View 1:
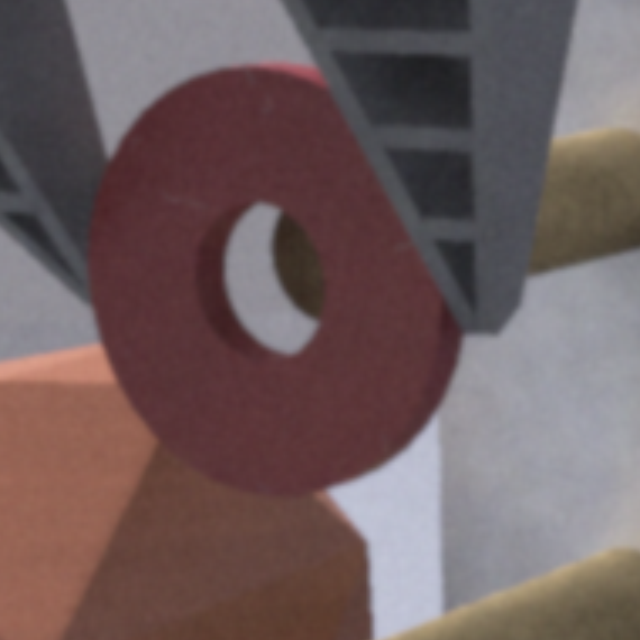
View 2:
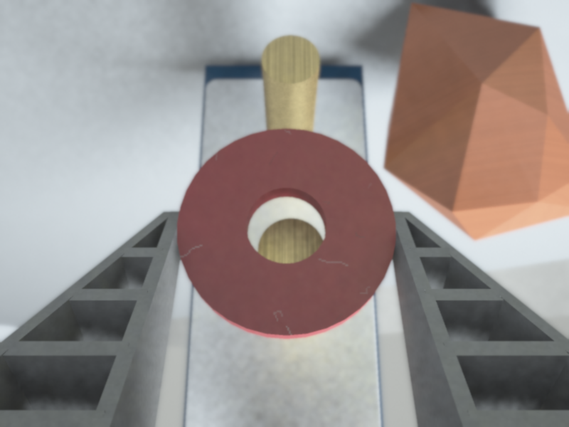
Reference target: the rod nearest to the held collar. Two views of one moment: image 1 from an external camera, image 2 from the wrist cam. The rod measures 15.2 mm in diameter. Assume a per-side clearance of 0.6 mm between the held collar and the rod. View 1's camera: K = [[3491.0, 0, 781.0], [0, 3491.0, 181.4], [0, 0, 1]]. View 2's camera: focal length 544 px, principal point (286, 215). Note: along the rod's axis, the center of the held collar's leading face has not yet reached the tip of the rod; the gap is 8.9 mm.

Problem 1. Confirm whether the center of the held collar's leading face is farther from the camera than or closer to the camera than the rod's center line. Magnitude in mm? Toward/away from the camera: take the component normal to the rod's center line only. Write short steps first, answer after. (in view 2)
View 2: leading end at (286, 232), rod at (291, 249)
View 1: leading end at (288, 275), rod at (329, 254)
Let g be the gap along the axis, d the offset away from view 2's camera, and s the offset to the right in view 2
s ≈ -1.1 mm
In view 2 it looks 3.5 mm out along the axis: 0.29 g + 0.96 d + 0.01 s = 3.5
In view 1 it looks 4.6 mm out along the axis: 0.59 g + 0.2 d + 0.78 s = 4.6
Solving: g = 8.9 mm, d = 1.0 mm
Answer: farther, 1.0 mm

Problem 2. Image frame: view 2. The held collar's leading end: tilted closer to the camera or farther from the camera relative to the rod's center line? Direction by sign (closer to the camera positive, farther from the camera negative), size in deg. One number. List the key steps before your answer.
If it were straight, the held collar would be seen about 19° from end-on
It's seen about 19° from end-on
Its tail end leans 19 - 19 = 0°
Answer: 0

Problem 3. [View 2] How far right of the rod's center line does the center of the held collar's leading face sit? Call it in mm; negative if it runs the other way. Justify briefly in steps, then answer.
Leading end at (286, 232), rod at (291, 249)
Gap along the axis ≈ 8.9 mm
Pushed straight on, it lands at (286, 245)
Its miss has a component of 5.0 px left
Scale that way ≈ 4.4 px/mm
Offset = 5.0 / 4.4 = 1.1 mm
Answer: -1.1
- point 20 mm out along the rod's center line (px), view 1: (214, 280)
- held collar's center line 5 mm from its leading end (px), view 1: (259, 282)
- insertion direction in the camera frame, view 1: [0.47, -0.11, 0.87]
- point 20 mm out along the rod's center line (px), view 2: (292, 219)
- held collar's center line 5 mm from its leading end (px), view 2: (286, 224)
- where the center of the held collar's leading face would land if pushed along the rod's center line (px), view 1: (338, 264)
